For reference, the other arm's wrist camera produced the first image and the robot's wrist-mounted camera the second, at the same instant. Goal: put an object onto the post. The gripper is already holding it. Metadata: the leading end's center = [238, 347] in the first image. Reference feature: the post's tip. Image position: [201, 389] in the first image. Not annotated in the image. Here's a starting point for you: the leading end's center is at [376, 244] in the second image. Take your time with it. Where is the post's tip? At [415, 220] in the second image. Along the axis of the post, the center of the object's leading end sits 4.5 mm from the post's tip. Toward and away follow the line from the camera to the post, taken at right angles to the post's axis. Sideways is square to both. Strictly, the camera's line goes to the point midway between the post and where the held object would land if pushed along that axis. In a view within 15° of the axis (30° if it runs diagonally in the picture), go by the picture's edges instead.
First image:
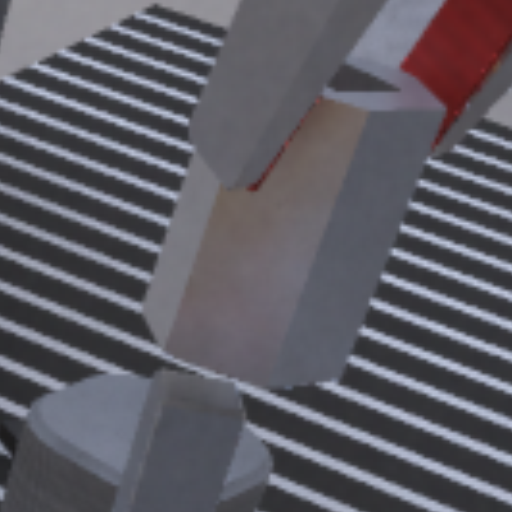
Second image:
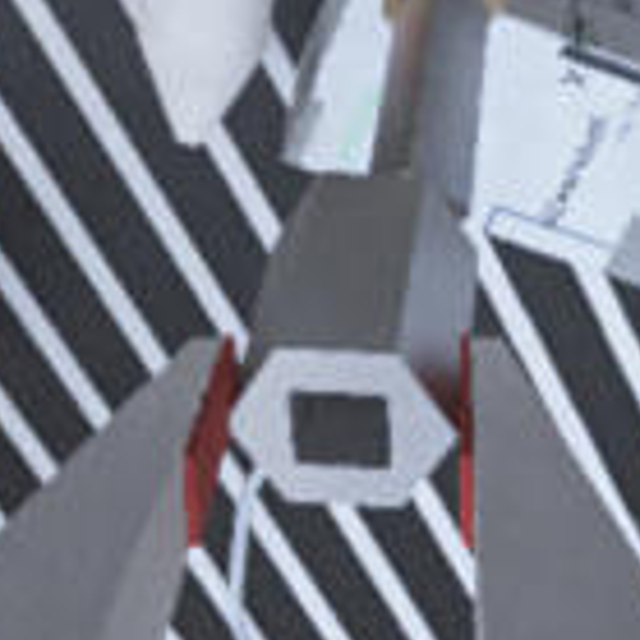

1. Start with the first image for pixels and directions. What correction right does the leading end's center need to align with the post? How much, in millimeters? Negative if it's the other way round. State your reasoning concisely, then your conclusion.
Leading end at [238, 347], post at [201, 389]
Gap along the axis ≈ 4.5 mm
Pushed straight on, it lands at [225, 385]
Its miss has a component of 22.0 px right
Scale that way ≈ 9.28 px/mm
Offset = 22.0 / 9.28 = 2.4 mm
So: -2.4
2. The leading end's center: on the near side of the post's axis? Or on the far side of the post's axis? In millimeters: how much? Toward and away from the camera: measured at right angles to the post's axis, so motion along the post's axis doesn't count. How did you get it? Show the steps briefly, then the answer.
The first image: leading end at [238, 347], post at [201, 389]
The second image: leading end at [376, 244], post at [415, 220]
Let g be the gap along the axis, d the offset away from the first image's camera, and s the offset to the right in the first image
s ≈ 2.4 mm
In the first image it looks 5.3 mm out along the axis: 0.93 g + 0.36 d = 5.3
In the second image it looks -3.9 mm across the axis (right is positive): -0.68 d - 0.73 s = -3.9
Solving: g = 4.5 mm, d = 3.2 mm
So: 3.2 mm to the far side
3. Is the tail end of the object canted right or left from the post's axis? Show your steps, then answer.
Leading end at [238, 347]
30 mm back along its center line: [335, 76]
If it were straight, that would be at [327, 74]
The difference has a component of 8.8 px right
At about 10.1 px/mm, that's 8.8 / 10.1 = 0.9 mm
Its tail end leans asin(0.9 / 30) = 2° that way, so its leading end points left
So: Right
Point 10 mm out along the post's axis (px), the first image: [228, 304]
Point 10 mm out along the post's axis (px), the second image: [407, 276]
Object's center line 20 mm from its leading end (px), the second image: [353, 362]
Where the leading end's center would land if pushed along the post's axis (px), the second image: [380, 220]
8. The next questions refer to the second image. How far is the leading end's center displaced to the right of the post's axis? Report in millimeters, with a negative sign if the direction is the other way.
-3.9
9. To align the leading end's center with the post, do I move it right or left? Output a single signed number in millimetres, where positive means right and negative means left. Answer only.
+3.9
